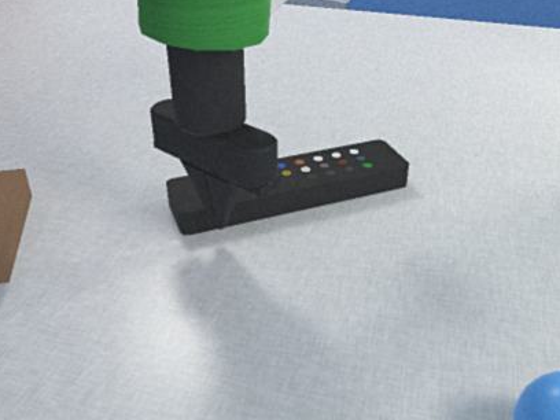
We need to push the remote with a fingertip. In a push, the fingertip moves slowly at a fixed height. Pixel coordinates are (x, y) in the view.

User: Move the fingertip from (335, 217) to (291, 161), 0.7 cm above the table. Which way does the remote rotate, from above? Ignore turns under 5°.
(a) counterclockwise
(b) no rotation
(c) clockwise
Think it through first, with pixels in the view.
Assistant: In the view, it goes mostly up.
The center of mass is at (291, 183).
The push's line passes right of the center of mass.
Pushing up, right of the center of mass, turns it counterclockwise.
Answer: a
